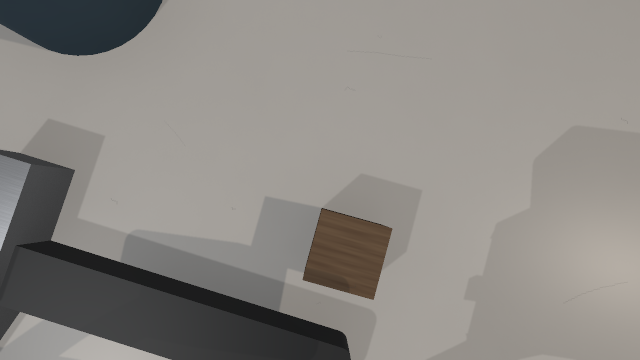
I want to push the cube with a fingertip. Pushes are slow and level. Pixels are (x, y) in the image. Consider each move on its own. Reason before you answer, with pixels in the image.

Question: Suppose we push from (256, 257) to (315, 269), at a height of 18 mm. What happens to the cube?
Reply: Center of mass: (345, 249)
Looking along the push, its line passes 11 mm right of the center of mass.
Pushing on the right turns it counterclockwise.
Answer: It slides, and turns counterclockwise by about 15° (seen from above).

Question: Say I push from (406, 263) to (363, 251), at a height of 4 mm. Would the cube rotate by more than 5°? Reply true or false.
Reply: Center of mass: (345, 249)
The line of the push goes through the center of mass.
That leaves almost no lever to turn it.
Answer: false

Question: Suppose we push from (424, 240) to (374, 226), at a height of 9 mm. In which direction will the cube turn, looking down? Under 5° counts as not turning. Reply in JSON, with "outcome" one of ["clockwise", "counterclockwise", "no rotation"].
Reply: Center of mass: (345, 249)
Looking along the push, its line passes 14 mm right of the center of mass.
Pushing on the right turns it counterclockwise.
Answer: {"outcome": "counterclockwise"}
